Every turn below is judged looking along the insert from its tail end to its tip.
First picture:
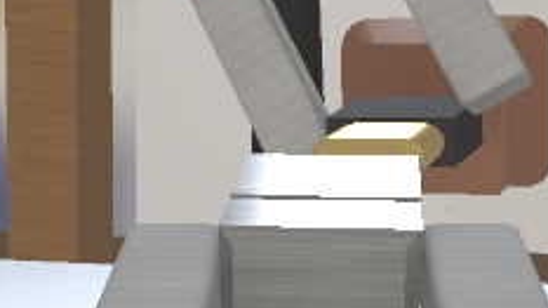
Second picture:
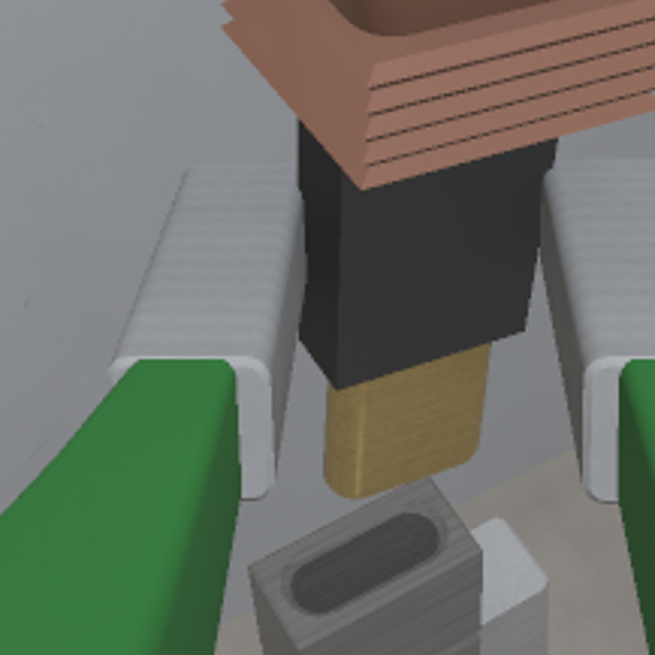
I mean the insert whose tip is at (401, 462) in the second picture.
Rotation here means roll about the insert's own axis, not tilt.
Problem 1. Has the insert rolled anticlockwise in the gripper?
Yes
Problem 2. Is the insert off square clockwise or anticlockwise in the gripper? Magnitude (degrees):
Anticlockwise, 29°
